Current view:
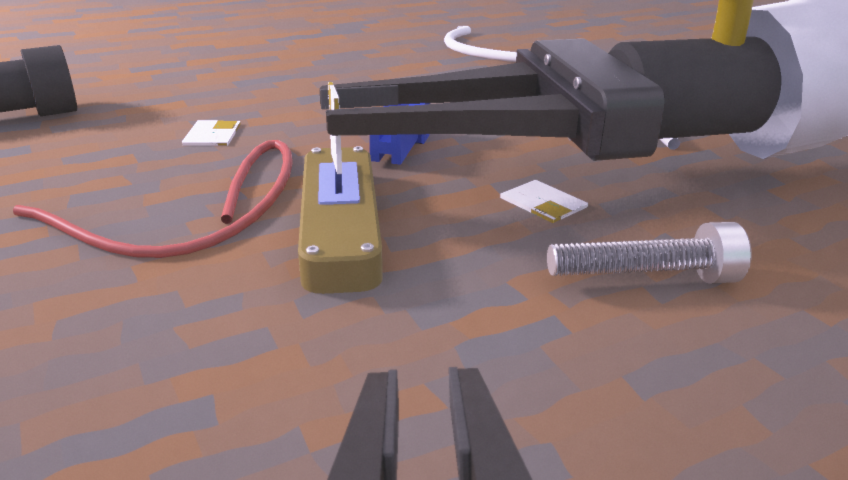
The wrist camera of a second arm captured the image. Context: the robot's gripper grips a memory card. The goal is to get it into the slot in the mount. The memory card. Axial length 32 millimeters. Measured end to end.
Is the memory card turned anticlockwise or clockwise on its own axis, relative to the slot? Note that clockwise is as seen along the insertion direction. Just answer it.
anticlockwise

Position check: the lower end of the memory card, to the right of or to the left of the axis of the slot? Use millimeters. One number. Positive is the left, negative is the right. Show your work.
Lower end at (336, 163), slot at (338, 180)
Gap along the axis ≈ 7.2 mm
Pushed straight in, it lands at (337, 178)
Its miss has a component of 0.9 px to the left
Scale that way ≈ 2.34 px/mm
Offset = 0.9 / 2.34 = 0.4 mm
Answer: 0.4
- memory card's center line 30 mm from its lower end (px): (333, 94)
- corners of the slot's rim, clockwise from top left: (334, 168), (341, 168), (342, 193), (335, 193)
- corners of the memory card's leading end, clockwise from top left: (331, 153), (336, 153), (342, 173), (337, 174)
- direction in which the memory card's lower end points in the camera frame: [-0.01, 0.89, 0.46]
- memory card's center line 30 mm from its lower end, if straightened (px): (333, 95)
